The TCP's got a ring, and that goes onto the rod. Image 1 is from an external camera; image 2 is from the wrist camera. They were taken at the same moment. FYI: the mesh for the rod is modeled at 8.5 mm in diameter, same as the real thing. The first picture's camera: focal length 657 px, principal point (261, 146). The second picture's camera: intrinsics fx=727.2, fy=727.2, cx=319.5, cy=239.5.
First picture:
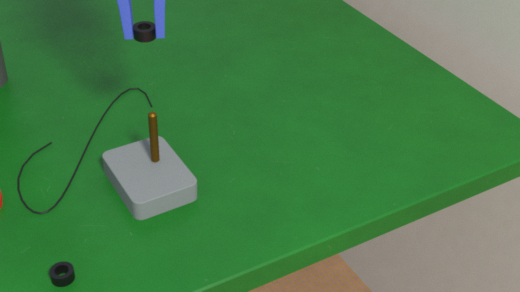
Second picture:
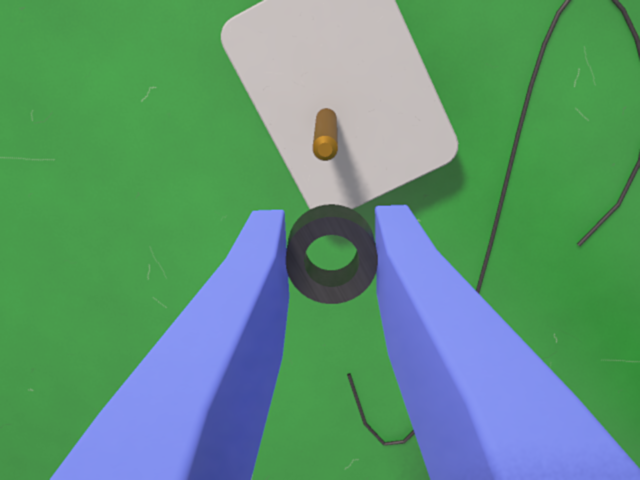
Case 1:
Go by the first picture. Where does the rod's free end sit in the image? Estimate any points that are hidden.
(152, 112)
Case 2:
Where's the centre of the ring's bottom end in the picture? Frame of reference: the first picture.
(145, 37)
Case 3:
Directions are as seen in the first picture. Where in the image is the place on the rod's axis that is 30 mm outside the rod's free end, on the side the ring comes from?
(150, 86)
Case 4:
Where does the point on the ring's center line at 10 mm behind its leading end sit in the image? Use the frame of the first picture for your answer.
(144, 26)
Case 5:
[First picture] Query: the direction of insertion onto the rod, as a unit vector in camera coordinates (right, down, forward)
[-0.04, 0.79, 0.61]
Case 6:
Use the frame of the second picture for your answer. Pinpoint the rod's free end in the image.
(325, 149)
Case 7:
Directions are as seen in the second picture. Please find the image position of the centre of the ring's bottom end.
(331, 245)
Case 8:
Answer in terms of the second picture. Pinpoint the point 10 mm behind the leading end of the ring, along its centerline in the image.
(331, 260)
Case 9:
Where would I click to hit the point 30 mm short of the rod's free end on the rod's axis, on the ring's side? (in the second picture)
(324, 172)
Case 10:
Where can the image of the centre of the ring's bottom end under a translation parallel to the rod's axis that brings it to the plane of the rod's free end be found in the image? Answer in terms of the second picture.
(331, 164)
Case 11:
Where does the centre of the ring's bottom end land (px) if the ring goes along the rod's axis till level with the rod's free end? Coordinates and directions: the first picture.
(150, 109)
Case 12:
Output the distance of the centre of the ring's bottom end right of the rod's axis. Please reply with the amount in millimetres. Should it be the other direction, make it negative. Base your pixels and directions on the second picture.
2
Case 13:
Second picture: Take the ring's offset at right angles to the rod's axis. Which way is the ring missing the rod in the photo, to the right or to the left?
It's missing it to the right.
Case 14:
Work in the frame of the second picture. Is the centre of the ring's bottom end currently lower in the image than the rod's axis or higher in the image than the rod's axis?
Lower
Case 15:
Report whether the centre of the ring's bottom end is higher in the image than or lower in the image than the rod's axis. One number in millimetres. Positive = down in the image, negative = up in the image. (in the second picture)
5
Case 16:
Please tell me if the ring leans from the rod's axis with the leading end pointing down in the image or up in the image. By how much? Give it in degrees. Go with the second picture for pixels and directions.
2° down
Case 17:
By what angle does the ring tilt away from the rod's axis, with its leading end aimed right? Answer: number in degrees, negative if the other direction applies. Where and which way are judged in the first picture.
1
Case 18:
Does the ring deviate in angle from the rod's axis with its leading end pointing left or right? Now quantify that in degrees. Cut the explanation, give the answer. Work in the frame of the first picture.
1° right
